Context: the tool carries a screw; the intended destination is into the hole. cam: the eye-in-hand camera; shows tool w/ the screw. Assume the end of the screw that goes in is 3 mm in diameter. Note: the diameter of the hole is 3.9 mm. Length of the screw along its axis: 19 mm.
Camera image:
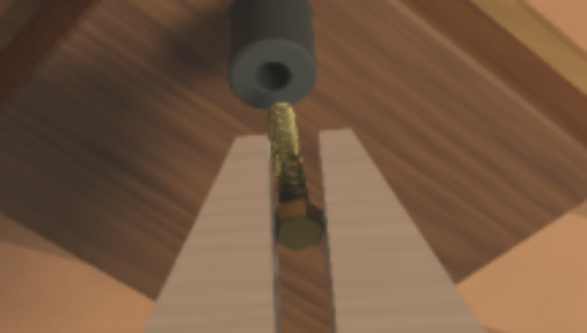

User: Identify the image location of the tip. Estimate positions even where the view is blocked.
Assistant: [279, 112]

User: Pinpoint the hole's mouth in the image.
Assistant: [272, 77]

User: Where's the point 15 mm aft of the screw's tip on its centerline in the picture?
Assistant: [295, 206]

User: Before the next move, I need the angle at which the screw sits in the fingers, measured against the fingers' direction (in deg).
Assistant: 8°

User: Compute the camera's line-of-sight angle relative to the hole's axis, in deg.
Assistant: 37°

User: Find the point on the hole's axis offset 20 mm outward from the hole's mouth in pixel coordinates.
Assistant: [277, 202]

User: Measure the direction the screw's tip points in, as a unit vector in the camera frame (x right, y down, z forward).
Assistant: [0.00, -0.68, 0.73]

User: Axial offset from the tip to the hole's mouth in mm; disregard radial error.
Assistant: 3.4 mm

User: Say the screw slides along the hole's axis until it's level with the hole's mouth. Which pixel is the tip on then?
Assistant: [278, 93]

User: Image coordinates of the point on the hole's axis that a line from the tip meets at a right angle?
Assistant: [273, 96]

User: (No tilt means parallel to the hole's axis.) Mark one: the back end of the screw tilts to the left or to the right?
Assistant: right

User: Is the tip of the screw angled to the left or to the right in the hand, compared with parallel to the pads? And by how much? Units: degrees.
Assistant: Left, 4°

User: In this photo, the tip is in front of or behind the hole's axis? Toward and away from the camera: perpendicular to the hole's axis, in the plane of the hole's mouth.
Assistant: Behind

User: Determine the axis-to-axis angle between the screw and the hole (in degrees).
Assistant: 4°
